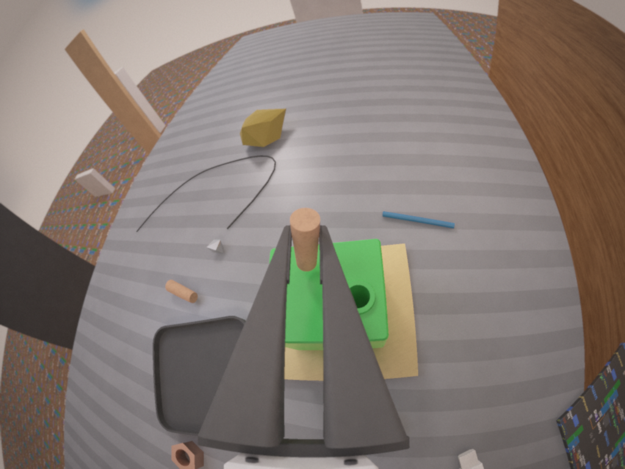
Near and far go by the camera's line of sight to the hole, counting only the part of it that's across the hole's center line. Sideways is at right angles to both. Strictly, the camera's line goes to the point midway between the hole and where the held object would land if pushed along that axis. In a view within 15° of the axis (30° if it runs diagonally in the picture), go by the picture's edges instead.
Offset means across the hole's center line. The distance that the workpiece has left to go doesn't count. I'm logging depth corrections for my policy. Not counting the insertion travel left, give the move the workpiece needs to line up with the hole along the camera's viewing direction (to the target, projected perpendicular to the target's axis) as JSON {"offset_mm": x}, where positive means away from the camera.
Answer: {"offset_mm": -35.0}

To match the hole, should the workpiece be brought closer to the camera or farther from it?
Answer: Closer

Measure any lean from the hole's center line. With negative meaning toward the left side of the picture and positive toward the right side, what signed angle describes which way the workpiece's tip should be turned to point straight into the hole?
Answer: +15°

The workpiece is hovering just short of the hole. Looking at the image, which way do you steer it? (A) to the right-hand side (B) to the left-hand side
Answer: A

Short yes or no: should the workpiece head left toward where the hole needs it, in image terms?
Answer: No

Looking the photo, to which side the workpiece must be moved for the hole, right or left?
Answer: Right
